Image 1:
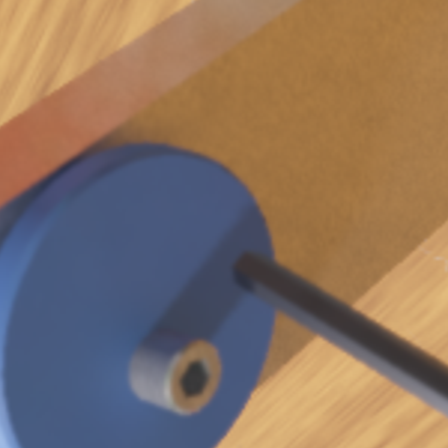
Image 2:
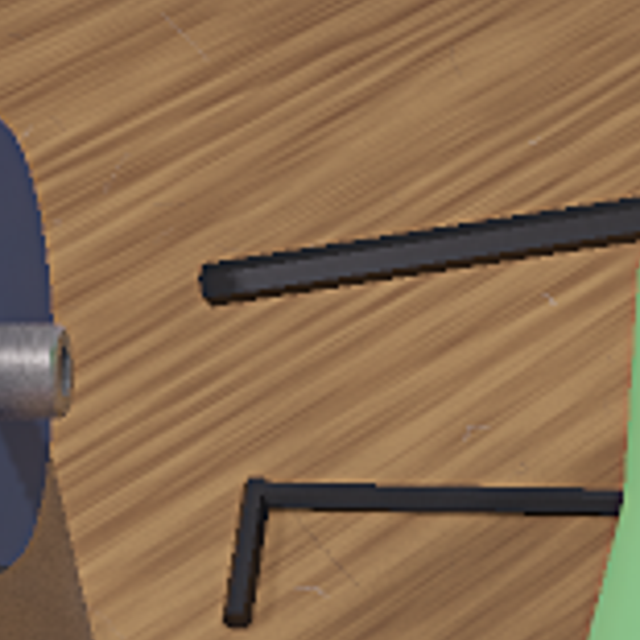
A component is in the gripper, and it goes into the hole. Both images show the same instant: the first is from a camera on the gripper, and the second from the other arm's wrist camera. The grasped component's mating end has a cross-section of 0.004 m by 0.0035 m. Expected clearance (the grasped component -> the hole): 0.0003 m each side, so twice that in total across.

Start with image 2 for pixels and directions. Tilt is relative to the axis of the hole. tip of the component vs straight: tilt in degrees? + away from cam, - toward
+9°

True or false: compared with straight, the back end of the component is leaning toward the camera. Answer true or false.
true

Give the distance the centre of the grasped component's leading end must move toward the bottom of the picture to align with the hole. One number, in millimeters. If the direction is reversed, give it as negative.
7.7

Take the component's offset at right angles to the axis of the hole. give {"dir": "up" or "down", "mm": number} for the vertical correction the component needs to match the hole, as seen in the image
{"dir": "down", "mm": 7.7}

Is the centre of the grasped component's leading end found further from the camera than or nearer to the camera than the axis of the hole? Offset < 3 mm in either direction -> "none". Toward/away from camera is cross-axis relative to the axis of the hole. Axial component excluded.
further

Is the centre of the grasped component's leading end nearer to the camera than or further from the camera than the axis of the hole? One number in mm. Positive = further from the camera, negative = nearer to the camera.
13.6

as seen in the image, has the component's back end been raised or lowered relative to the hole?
it's been raised.

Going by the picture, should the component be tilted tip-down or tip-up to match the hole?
tip-up

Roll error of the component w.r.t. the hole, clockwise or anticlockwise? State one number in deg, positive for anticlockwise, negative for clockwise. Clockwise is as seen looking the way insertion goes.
-5
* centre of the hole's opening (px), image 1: (195, 378)
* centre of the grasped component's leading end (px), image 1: (246, 267)
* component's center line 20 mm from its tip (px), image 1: (369, 342)
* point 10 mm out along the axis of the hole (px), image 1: (263, 403)
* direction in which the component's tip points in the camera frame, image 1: [-0.68, -0.36, 0.64]
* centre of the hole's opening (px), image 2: (64, 371)
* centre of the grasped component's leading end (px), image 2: (204, 285)
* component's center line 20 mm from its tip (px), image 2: (417, 253)
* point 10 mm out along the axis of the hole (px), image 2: (182, 372)
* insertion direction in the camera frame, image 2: [-1.00, 0.00, -0.05]
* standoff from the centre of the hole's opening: 9.9 mm
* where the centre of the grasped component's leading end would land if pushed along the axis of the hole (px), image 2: (95, 284)
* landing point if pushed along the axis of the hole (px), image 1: (176, 245)

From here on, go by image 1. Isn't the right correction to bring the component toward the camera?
No

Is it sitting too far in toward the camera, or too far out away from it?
Too far in toward the camera
